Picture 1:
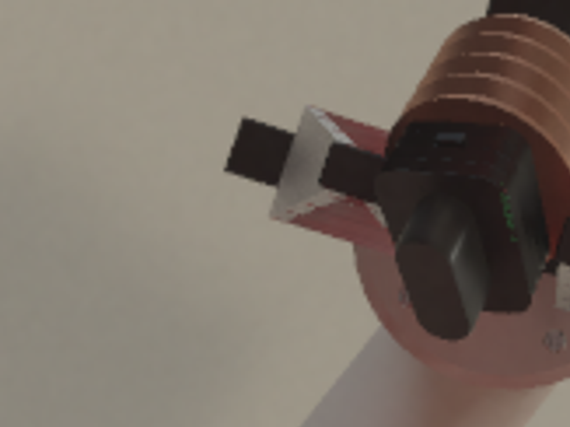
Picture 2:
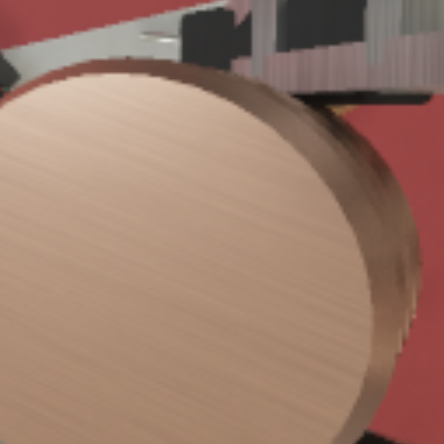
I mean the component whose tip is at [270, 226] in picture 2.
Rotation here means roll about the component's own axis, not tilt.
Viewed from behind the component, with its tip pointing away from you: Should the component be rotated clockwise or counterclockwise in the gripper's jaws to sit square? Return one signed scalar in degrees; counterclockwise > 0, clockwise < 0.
+18.7
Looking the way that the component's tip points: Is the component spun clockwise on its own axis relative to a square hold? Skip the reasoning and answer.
Yes
